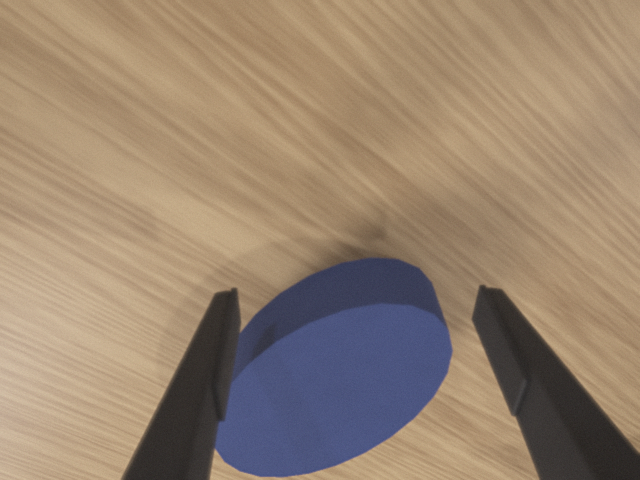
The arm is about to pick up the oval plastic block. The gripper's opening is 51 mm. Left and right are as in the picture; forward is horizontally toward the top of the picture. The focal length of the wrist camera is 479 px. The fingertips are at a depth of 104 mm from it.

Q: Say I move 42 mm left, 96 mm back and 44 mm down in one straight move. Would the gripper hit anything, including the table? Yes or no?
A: Yes
